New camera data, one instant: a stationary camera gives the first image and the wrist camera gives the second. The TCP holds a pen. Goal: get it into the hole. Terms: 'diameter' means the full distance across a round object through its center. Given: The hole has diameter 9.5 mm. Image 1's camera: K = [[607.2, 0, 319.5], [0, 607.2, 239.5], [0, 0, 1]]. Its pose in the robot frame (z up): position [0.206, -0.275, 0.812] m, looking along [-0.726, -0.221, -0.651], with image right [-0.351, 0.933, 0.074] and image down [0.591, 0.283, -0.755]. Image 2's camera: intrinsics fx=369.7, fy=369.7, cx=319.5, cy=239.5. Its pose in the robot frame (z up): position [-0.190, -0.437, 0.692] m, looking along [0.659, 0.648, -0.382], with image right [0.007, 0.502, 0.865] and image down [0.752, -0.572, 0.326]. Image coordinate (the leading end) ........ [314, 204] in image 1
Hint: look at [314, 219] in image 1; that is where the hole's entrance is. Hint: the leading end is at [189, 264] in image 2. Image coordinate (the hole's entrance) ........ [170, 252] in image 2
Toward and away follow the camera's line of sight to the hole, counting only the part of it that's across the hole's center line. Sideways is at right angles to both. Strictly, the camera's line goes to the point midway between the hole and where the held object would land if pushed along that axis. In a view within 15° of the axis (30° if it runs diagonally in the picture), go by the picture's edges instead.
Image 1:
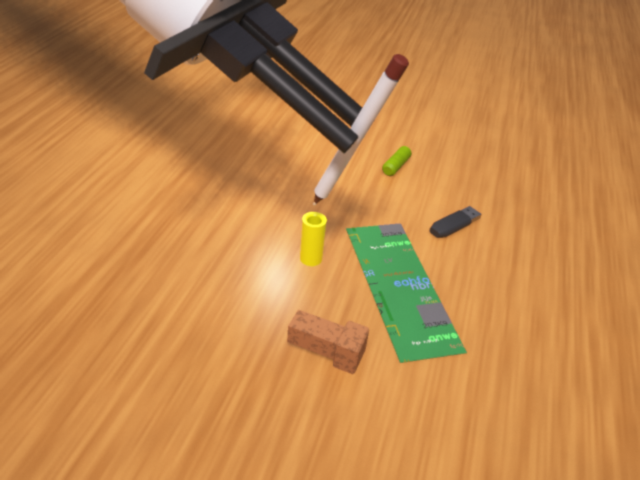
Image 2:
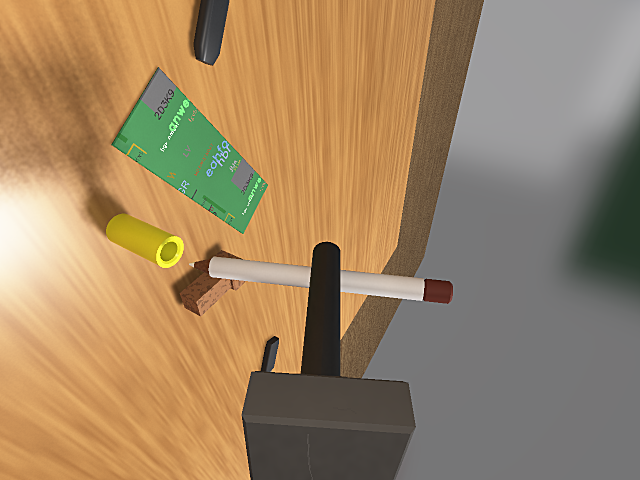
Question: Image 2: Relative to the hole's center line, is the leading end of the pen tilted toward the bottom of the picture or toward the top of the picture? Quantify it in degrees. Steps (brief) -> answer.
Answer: Leading end at [189, 264]
50 mm back along its center line: [302, 276]
If it were straight, that would be at [284, 310]
The difference has a component of 38.9 px toward the top of the picture
At about 2.54 px/mm, that's 38.9 / 2.54 = 15.3 mm
Its back end leans asin(15.3 / 50) = 18° that way, so its leading end points toward the bottom of the picture
Final answer: 18 degrees down
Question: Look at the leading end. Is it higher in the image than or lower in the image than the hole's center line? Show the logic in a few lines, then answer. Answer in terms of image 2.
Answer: Leading end at [189, 264], hole at [170, 252]
Gap along the axis ≈ 12.0 mm
Pushed straight in, it lands at [169, 254]
Its miss has a component of 2.7 px toward the bottom of the picture
Scale that way ≈ 2.29 px/mm
Offset = 2.7 / 2.29 = 1.2 mm
Final answer: lower
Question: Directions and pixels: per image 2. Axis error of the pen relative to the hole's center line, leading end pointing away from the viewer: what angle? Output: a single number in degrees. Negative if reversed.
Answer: -10
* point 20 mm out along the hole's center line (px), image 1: [316, 193]
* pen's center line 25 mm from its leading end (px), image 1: [331, 176]
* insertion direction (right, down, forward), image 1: [-0.07, 0.76, 0.65]
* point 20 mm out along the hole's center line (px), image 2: [203, 268]
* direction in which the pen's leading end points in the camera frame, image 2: [-0.99, -0.09, 0.14]
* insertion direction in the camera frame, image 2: [-0.86, -0.33, 0.38]
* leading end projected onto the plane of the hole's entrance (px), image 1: [312, 219]
